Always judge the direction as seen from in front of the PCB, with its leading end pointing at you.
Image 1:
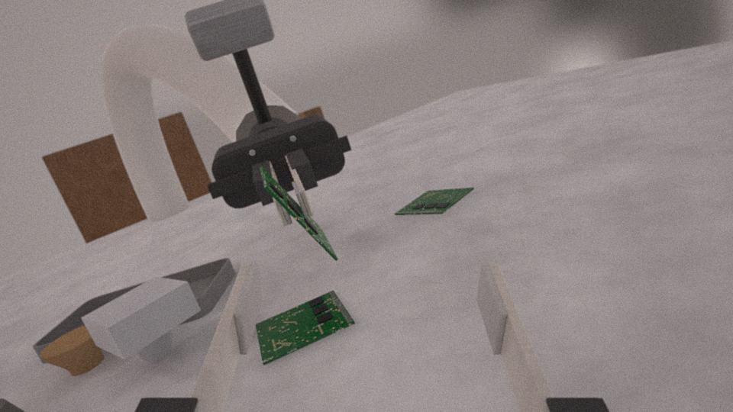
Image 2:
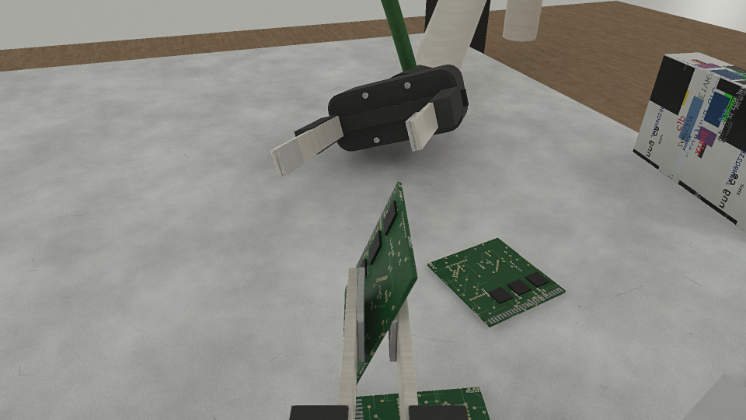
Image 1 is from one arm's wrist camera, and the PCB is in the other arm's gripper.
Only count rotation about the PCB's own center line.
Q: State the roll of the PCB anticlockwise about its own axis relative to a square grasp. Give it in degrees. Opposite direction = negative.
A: 22
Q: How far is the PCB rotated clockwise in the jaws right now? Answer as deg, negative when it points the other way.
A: -22
